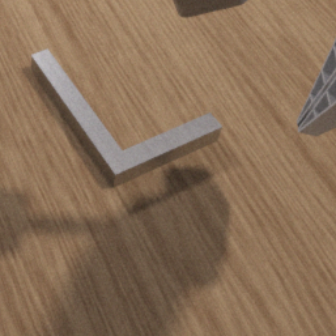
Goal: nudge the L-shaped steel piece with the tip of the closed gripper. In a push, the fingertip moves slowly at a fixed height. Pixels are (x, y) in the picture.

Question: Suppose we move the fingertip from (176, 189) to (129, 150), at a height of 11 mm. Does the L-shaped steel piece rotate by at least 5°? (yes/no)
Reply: no
